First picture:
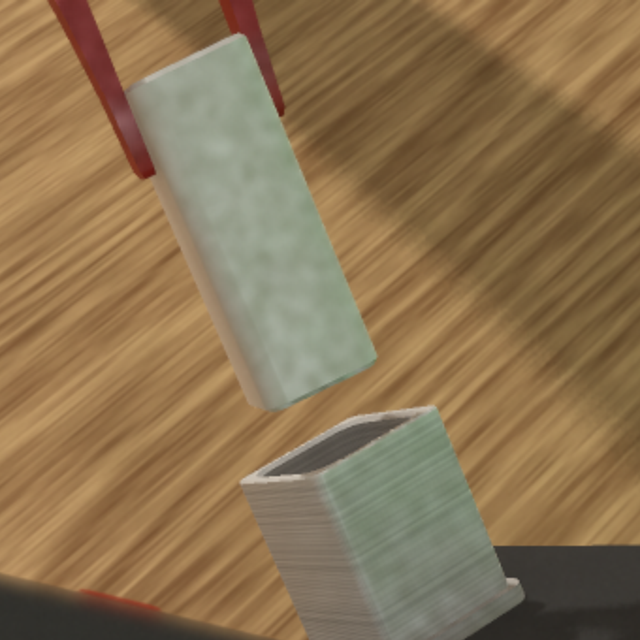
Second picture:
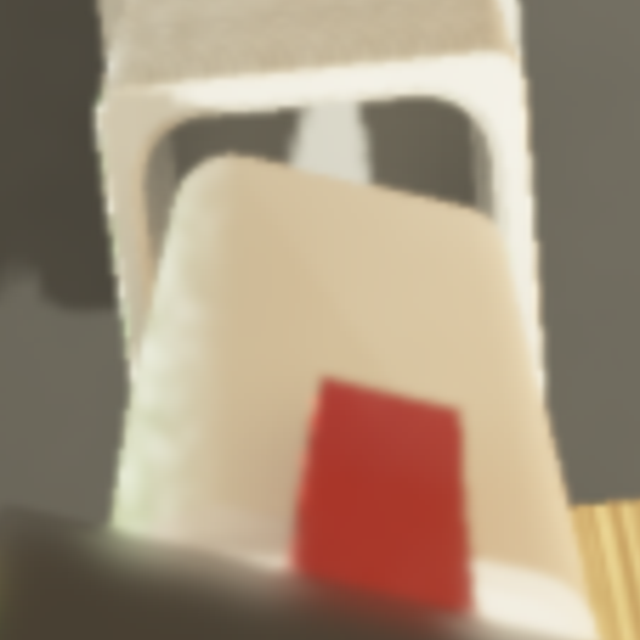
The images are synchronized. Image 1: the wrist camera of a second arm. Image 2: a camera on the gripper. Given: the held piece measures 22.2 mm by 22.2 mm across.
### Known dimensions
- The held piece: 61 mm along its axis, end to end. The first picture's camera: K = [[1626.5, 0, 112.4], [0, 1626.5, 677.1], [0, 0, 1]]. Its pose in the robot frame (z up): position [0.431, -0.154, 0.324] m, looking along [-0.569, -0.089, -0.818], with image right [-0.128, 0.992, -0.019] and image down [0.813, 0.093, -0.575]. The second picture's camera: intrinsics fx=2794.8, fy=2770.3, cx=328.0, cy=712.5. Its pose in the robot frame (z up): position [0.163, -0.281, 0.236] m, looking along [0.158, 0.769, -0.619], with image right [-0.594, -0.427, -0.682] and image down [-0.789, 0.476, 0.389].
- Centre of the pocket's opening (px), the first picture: (334, 444)
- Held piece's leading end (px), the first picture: (313, 385)
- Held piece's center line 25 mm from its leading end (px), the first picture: (258, 257)
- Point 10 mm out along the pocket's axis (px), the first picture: (313, 394)
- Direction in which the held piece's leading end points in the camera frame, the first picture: [0.42, 0.87, 0.26]
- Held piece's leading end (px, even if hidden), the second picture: (316, 335)
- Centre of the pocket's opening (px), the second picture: (327, 277)
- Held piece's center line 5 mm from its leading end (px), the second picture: (317, 361)
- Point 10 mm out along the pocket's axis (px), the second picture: (328, 323)
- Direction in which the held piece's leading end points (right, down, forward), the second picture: [-0.01, -0.45, 0.89]
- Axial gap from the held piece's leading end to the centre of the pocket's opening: 11.7 mm
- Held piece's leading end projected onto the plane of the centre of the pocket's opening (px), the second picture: (315, 280)
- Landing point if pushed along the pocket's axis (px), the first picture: (338, 443)
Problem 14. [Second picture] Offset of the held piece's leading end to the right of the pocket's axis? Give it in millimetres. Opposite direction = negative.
-0.9
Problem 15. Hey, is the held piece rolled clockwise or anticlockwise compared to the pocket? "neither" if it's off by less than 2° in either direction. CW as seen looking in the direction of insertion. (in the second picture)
Clockwise
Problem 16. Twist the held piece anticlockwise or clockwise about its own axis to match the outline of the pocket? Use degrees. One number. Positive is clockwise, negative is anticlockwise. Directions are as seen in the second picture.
-19
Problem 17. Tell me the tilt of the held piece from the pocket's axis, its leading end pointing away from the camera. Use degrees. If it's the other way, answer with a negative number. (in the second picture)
0
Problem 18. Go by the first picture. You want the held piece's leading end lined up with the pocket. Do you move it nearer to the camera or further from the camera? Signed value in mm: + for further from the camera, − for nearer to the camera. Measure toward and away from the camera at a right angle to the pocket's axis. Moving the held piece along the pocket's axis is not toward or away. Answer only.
0.7
